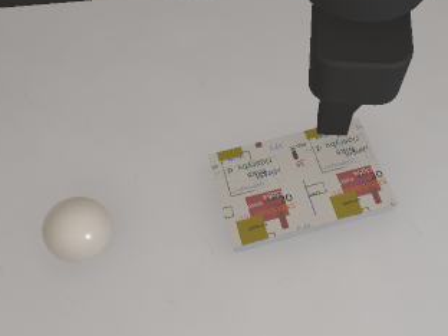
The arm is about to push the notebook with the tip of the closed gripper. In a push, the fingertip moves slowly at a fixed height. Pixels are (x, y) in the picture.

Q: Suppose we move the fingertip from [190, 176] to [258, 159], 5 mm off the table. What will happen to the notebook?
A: It slides, and turns clockwise by about 20° (seen from above).
